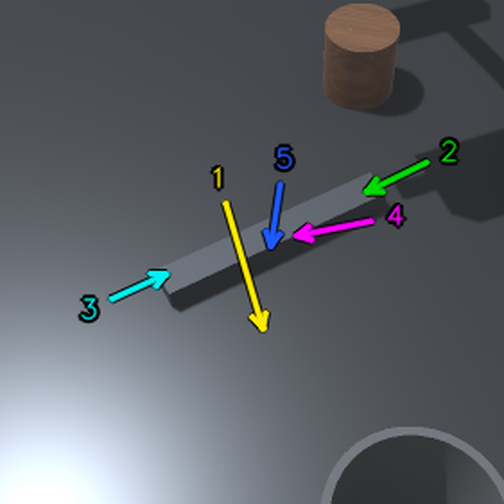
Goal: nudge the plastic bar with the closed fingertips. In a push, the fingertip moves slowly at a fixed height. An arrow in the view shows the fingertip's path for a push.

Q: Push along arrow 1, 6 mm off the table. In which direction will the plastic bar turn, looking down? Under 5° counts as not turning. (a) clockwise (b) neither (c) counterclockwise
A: c
